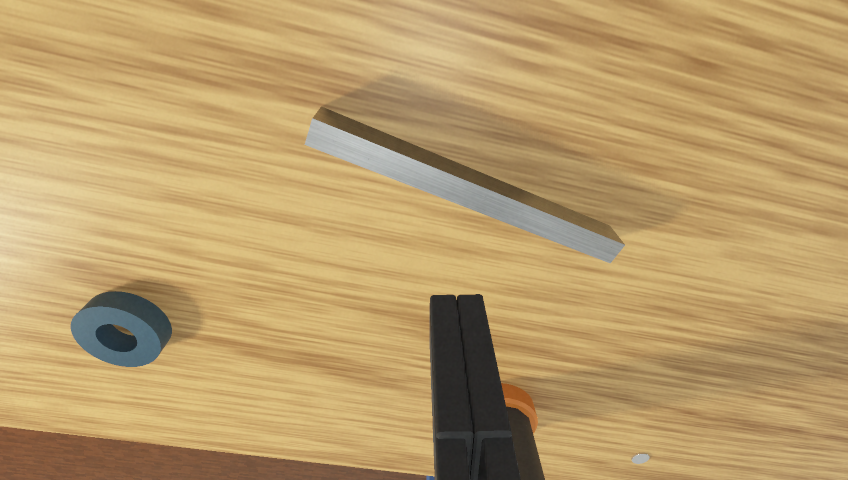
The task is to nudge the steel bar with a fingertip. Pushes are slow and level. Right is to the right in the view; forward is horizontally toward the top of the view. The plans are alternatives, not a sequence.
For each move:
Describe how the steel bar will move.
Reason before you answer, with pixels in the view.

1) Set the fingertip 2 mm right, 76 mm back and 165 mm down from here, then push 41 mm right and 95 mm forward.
Center of mass: (474, 189)
Path: (435, 241) to (505, 108)
Looking along the push, its line passes 9 mm left of the center of mass.
Pushing on the left turns it clockwise.
Answer: It slides, and turns clockwise by about 35° (seen from above).

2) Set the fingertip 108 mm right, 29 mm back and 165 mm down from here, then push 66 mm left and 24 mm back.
Center of mass: (474, 189)
Path: (593, 180) to (492, 212)
Looking along the push, its line passes 20 mm left of the center of mass.
Pushing on the left turns it clockwise.
Answer: It slides, and turns clockwise by about 15° (seen from above).

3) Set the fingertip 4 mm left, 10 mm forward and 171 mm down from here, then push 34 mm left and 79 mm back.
Center of mass: (474, 189)
Path: (427, 120) to (380, 228)
Looking along the push, its line passes 48 mm right of the center of mass.
Pushing on the right turns it counterclockwise.
Answer: It slides, and turns counterclockwise by about 35° (seen from above).

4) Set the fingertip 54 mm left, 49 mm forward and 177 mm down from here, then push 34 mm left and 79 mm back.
Center of mass: (474, 189)
Path: (343, 52) to (305, 177)
Looking along the push, its line passes 109 mm right of the center of mass.
Pushing on the right turns it counterclockwise.
Answer: It slides, and turns counterclockwise by about 20° (seen from above).

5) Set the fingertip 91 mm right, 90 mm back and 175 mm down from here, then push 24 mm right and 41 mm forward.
Center of mass: (474, 189)
Path: (550, 249) to (593, 200)
Looking along the push, its line passes 82 mm right of the center of mass.
Pushing on the right turns it counterclockwise.
Answer: It slides, and turns counterclockwise by about 15° (seen from above).
